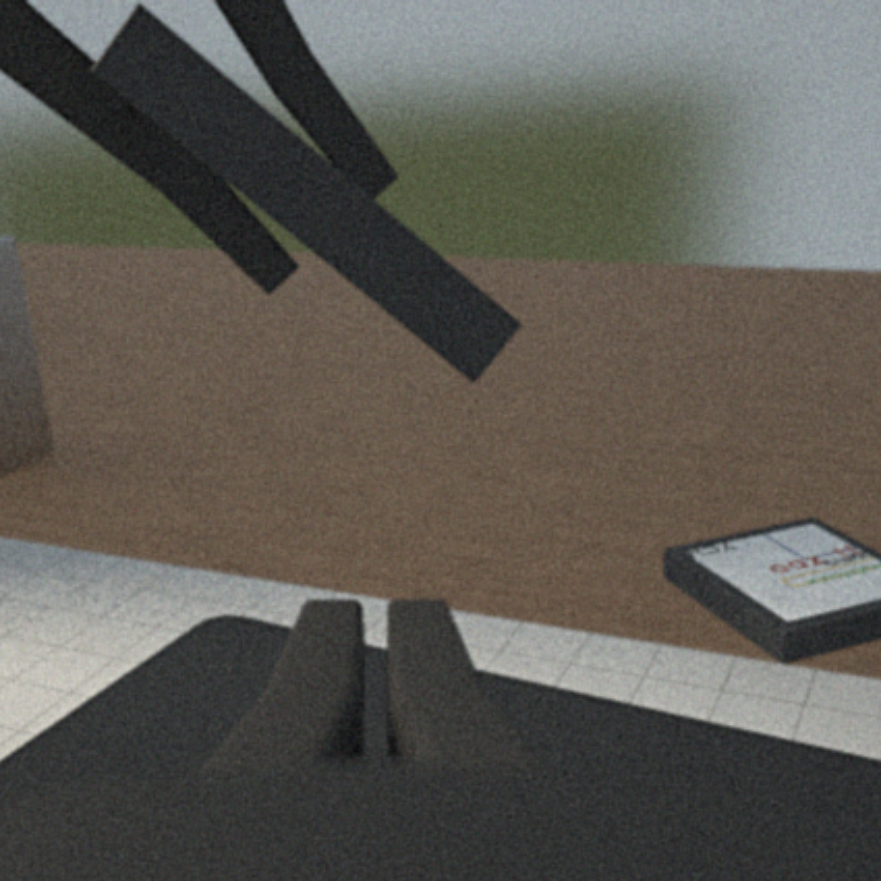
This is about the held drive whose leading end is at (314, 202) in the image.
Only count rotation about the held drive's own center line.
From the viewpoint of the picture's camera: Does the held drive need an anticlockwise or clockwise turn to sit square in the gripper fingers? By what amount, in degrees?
Clockwise, 10.0°
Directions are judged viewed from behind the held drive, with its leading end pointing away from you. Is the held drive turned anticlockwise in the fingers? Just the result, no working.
No
